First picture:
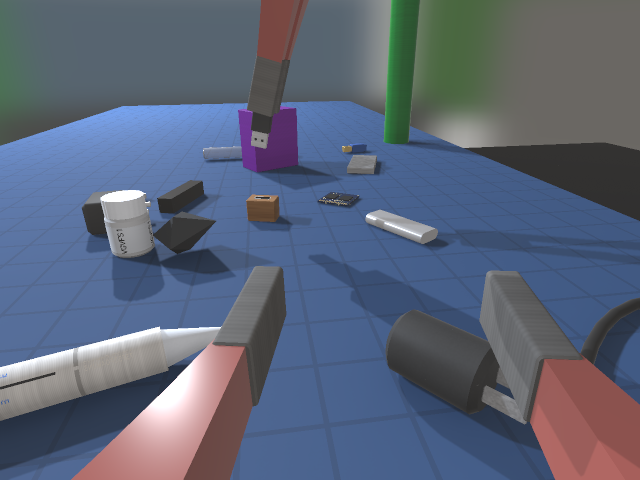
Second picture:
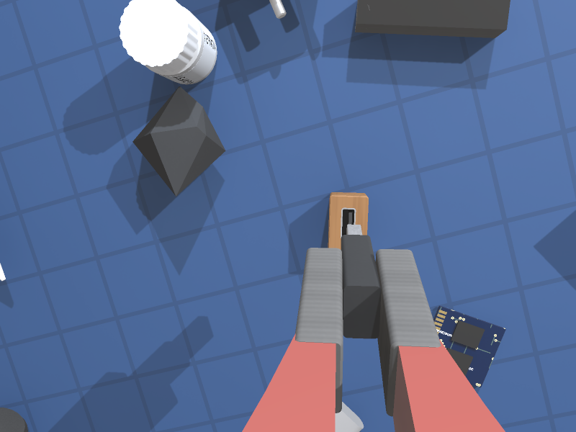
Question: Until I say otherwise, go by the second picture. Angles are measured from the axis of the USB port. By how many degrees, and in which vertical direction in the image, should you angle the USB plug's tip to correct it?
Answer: 12° down

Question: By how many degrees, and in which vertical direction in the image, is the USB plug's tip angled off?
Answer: 12° up
